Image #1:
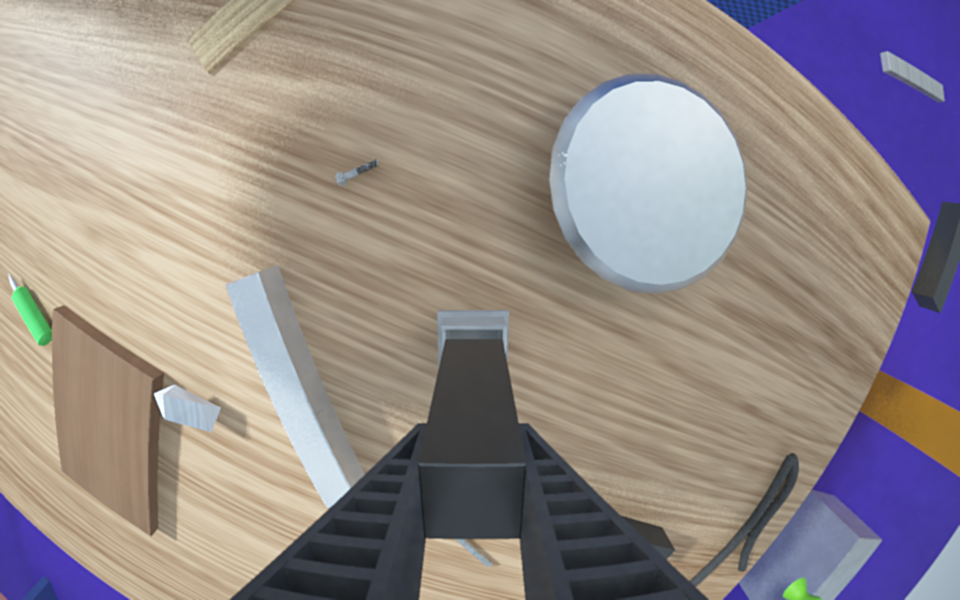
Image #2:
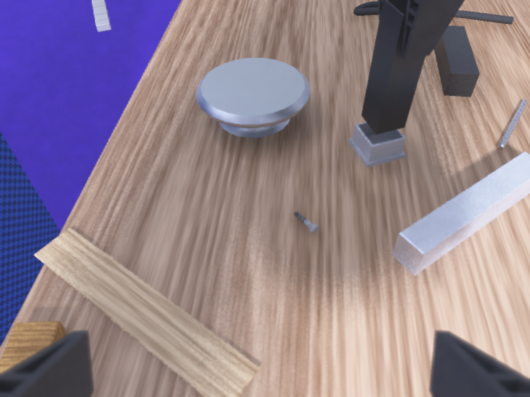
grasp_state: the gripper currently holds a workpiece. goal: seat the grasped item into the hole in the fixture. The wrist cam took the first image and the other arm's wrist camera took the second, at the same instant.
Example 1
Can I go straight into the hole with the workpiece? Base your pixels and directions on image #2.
Yes. It's lined up and straight, so slide it straight in.
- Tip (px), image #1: [474, 365]
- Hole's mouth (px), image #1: [473, 357]
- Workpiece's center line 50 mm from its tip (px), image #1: [473, 441]
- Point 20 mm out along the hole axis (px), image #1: [475, 378]
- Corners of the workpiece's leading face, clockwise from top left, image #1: [445, 338], [502, 338], [501, 390], [446, 390]
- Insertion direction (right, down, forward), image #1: [-0.03, -0.21, 0.98]
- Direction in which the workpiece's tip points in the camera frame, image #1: [0.00, -0.21, 0.98]
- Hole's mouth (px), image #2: [379, 130]
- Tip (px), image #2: [382, 121]
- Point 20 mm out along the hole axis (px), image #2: [385, 104]
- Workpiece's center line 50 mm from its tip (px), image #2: [400, 48]
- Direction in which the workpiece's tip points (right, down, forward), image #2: [0.02, 0.66, 0.75]
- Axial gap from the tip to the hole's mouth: 7.1 mm
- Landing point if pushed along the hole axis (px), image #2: [380, 130]
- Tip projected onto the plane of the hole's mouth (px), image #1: [473, 358]
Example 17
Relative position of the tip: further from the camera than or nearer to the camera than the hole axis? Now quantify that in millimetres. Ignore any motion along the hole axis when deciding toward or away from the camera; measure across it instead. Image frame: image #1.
Further, 0.4 mm
